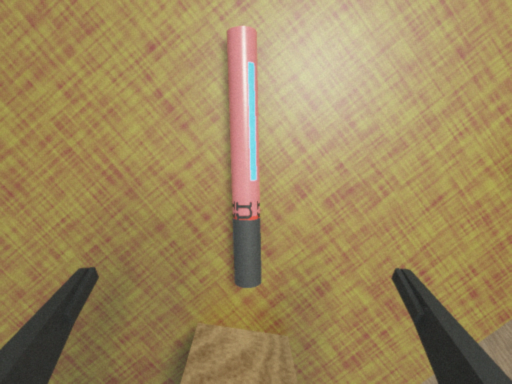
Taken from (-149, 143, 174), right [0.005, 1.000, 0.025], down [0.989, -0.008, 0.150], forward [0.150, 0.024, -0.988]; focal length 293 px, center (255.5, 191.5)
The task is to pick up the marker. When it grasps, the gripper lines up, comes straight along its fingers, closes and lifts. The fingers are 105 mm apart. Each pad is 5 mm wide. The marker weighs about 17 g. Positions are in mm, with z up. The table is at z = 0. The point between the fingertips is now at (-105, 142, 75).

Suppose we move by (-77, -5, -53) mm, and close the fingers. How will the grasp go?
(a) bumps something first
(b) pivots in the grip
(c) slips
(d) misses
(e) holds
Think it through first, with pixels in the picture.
Open fingertips: (129, 77) and (341, 81)
Their height above the table: 22 mm
Way in: clear.
Between the pads: nothing. They close 5 mm short of it.
Answer: d
